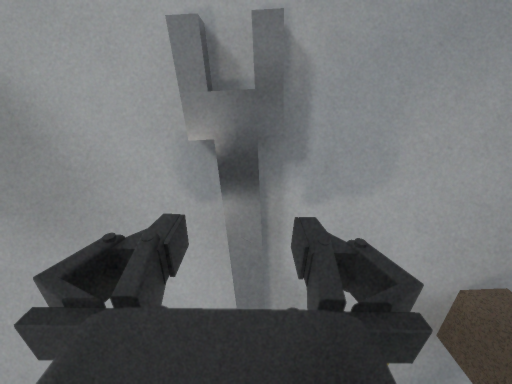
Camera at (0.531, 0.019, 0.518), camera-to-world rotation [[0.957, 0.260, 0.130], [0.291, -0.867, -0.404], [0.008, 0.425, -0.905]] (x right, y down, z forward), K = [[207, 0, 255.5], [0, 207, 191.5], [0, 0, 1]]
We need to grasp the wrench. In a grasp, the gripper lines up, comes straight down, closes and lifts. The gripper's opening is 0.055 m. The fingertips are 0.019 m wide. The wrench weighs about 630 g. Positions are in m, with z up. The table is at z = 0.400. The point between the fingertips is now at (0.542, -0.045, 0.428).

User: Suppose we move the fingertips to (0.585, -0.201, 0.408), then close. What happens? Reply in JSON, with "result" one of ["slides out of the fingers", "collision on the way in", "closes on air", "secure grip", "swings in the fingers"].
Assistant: {"result": "swings in the fingers"}

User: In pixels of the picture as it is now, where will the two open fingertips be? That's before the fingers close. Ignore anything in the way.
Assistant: (212, 359) and (271, 359)

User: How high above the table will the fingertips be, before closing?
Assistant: 0.008 m
